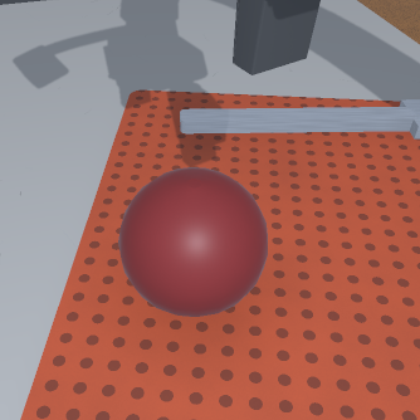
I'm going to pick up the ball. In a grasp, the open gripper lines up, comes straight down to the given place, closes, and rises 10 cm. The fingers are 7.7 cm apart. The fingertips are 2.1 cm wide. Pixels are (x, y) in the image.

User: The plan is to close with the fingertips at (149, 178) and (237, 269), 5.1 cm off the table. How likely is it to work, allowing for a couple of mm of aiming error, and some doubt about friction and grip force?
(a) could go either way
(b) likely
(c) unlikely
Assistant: a
